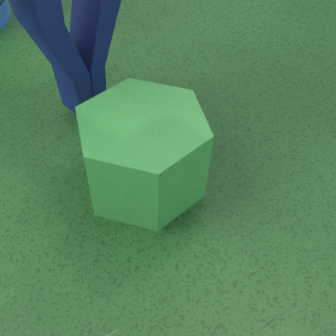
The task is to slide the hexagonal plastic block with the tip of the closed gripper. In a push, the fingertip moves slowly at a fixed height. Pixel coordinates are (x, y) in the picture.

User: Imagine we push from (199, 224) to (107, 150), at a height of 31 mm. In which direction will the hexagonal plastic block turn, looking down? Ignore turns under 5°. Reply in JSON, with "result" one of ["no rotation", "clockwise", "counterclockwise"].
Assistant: {"result": "clockwise"}
